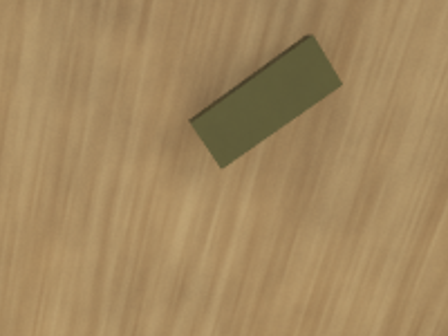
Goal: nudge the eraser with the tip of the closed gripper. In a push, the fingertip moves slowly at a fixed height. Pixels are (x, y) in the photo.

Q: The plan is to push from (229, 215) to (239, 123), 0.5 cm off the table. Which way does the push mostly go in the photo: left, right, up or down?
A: up

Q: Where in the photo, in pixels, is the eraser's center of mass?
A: (263, 103)

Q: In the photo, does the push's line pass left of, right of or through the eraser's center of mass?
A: Left of it

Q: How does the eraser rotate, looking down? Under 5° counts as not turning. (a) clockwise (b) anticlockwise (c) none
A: a
